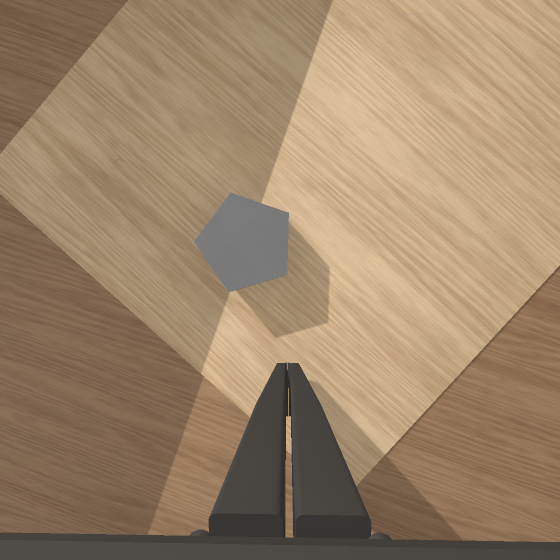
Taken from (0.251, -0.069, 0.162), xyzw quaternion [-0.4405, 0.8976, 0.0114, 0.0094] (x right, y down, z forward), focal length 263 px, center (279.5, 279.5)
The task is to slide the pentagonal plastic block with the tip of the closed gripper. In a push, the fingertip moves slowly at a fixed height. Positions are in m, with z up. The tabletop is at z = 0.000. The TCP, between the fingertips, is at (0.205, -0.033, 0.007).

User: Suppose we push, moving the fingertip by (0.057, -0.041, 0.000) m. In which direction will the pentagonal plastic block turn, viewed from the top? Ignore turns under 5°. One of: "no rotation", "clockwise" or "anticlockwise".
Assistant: anticlockwise

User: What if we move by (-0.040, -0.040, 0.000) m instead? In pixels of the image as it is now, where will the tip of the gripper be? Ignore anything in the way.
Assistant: (383, 389)
